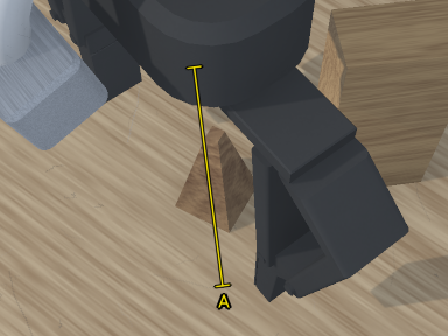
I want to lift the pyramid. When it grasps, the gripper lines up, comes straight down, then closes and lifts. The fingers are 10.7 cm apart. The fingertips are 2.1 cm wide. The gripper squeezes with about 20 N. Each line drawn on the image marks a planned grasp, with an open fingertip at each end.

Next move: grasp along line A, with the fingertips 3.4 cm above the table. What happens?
It's held firmly, and lifts cleanly.
